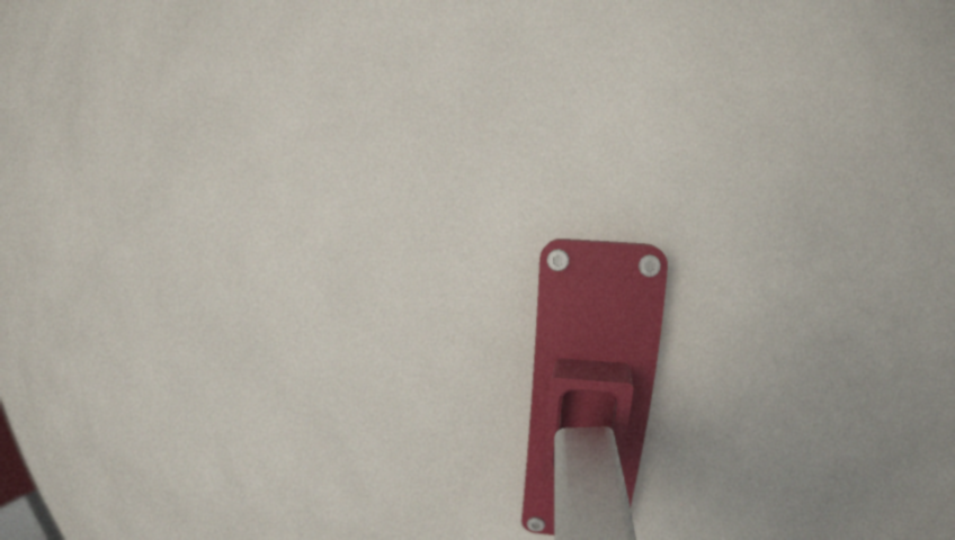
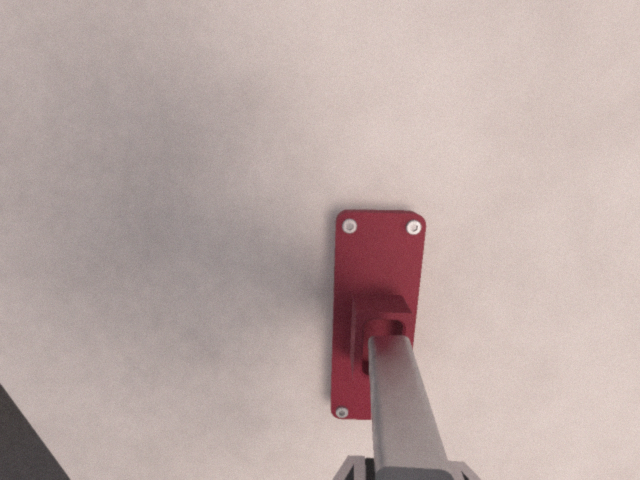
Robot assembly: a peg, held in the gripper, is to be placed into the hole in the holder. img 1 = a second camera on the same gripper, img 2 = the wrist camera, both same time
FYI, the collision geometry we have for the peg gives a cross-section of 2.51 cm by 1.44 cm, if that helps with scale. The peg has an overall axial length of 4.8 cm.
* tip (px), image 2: (389, 368)
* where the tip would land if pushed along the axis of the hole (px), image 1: (585, 442)

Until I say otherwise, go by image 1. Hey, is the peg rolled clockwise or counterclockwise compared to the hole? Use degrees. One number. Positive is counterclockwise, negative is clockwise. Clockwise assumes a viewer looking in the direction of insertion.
5
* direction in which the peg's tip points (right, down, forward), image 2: [0.13, -0.20, 0.97]

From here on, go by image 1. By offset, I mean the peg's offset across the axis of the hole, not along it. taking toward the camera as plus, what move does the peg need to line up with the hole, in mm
+2 mm

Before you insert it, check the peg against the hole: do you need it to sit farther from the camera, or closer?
Closer
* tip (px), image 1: (583, 468)
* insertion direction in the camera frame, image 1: [0.23, -0.13, 0.96]
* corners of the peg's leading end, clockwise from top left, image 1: (554, 428), (614, 425), (608, 503), (554, 506)
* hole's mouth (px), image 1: (585, 435)

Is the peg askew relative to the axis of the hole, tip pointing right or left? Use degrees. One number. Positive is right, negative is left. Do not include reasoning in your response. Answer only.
-6

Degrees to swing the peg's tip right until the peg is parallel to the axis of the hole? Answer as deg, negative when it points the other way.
6

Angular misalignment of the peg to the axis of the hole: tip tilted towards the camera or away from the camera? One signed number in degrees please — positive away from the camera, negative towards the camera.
-4

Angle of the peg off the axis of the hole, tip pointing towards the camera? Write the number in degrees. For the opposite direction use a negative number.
4
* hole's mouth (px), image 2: (382, 349)
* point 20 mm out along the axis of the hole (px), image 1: (583, 474)
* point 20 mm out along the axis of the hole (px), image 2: (393, 386)
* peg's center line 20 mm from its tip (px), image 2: (396, 411)
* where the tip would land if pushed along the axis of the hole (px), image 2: (382, 344)

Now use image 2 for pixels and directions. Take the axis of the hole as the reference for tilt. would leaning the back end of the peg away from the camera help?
yes

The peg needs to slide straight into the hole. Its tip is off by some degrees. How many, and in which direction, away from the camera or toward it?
5 degrees, away from the camera.
